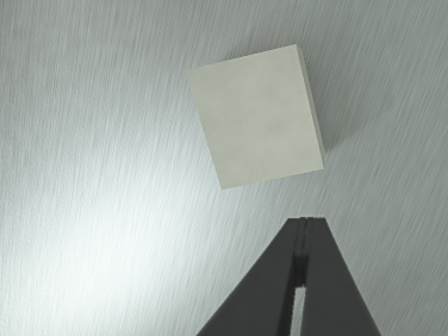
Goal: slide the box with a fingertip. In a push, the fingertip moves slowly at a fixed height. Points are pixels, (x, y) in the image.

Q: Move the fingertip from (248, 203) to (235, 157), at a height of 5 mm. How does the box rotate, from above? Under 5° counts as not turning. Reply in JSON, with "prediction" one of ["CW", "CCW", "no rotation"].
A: {"prediction": "CW"}
